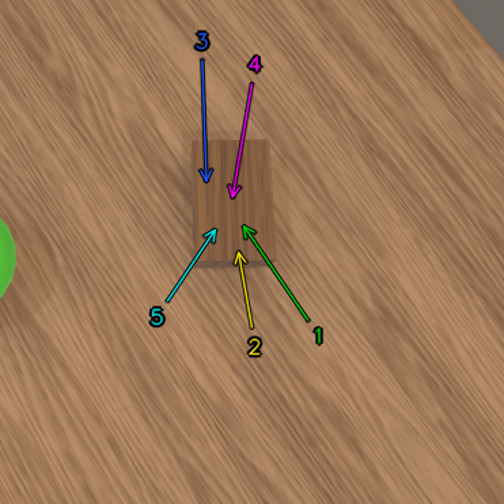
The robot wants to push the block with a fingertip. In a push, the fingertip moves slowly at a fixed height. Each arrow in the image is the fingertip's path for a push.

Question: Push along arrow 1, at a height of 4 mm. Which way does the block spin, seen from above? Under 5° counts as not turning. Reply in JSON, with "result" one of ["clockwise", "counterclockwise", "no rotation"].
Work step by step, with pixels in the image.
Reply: The push goes from (308, 320) to (244, 226).
In the image, it goes mostly up.
The center of mass is at (231, 204). Projected to the push's height, it's at (230, 208).
The push's line passes through the center of mass.
Pushing up, through the center of mass, slides it with almost no turn.
Answer: {"result": "no rotation"}
